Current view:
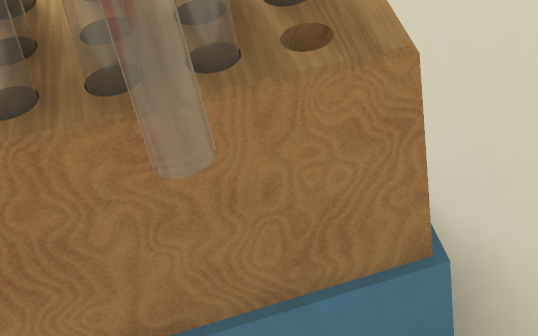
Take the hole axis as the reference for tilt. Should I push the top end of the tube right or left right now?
Right
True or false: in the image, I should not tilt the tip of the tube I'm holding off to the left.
False
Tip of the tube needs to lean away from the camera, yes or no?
Yes
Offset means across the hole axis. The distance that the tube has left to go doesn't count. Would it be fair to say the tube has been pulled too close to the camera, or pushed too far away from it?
pulled
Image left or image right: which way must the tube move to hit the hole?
Image right
